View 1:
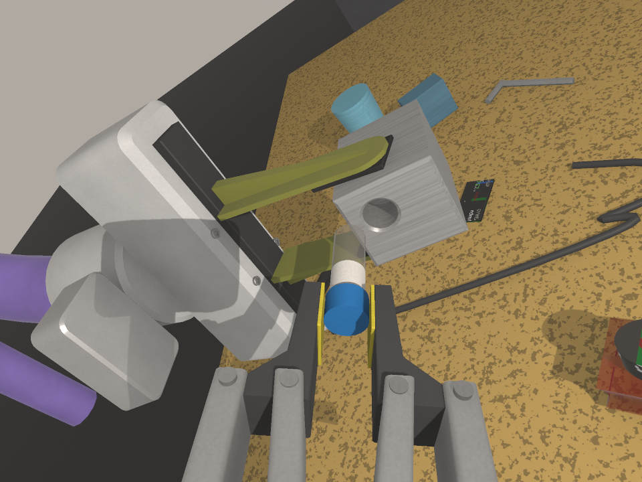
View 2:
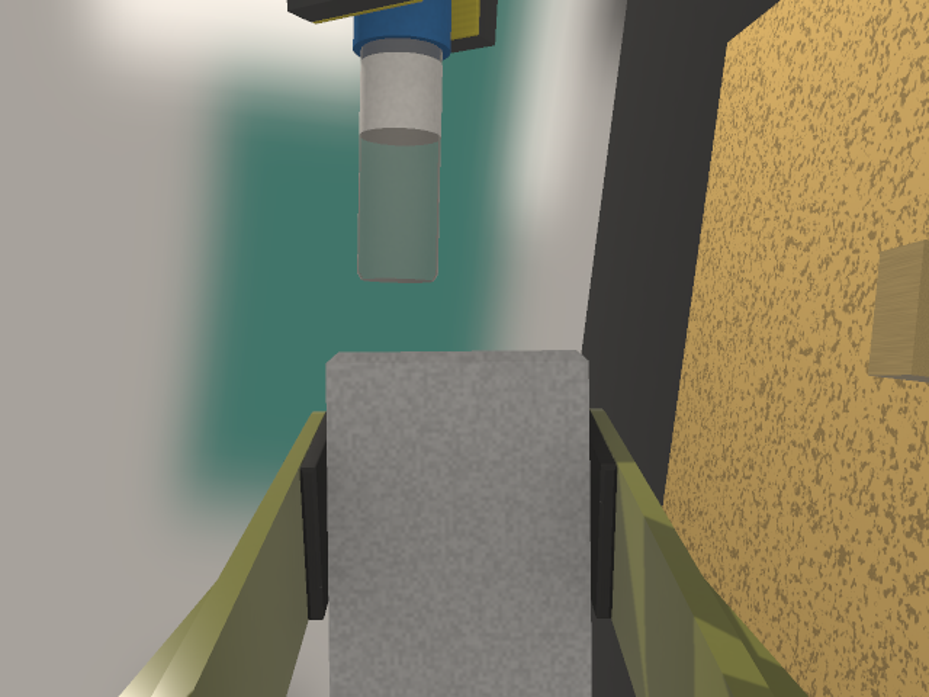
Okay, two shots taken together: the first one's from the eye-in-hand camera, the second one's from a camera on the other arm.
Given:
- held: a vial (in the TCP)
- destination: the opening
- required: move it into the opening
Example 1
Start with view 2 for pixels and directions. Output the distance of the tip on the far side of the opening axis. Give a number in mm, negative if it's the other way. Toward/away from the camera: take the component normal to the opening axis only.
-11.1
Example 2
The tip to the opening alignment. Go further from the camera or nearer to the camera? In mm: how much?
11.1 mm further
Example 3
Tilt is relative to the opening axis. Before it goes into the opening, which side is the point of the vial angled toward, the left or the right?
It's angled toward the left.
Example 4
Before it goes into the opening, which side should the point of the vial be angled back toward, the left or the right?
It should be angled back toward the right.
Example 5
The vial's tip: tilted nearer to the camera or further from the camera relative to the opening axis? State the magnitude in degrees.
1.3° further
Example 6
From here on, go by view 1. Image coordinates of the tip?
[349, 235]
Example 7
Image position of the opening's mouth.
[380, 215]
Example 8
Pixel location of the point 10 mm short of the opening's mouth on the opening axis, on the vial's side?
[381, 230]
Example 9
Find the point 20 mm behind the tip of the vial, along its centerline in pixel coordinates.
[348, 272]
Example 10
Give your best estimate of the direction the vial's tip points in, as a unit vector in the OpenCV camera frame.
[0.07, -0.63, 0.77]
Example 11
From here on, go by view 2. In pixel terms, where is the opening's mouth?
[425, 351]
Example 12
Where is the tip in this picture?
[397, 280]
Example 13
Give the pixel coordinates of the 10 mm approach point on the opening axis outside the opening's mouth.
[424, 287]
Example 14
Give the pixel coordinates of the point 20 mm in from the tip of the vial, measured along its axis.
[400, 140]
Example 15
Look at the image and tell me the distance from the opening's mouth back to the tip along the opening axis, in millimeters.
10.2
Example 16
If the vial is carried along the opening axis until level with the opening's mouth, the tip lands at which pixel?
[398, 351]
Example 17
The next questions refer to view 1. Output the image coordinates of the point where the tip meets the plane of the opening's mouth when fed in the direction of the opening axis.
[350, 220]
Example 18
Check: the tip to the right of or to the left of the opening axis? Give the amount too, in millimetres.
11.6 mm left
